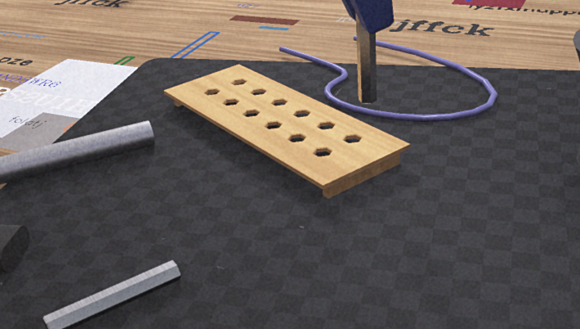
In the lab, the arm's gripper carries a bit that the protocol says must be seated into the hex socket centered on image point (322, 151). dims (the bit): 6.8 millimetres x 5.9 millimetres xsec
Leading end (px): (367, 100)
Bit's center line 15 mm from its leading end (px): (366, 63)
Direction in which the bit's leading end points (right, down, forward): [0.09, 0.87, 0.49]
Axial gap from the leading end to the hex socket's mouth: 21.6 mm
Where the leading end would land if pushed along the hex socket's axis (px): (368, 151)
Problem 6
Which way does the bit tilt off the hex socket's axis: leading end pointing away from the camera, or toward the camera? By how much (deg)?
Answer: 0°
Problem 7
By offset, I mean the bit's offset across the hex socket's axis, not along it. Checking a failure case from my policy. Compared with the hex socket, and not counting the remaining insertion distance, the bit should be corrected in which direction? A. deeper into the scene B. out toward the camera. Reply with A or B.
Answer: A
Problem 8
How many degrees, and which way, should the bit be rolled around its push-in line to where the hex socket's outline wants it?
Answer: 22° counterclockwise.
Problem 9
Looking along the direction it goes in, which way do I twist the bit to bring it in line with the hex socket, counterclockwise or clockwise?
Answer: Twist it 22° counterclockwise.
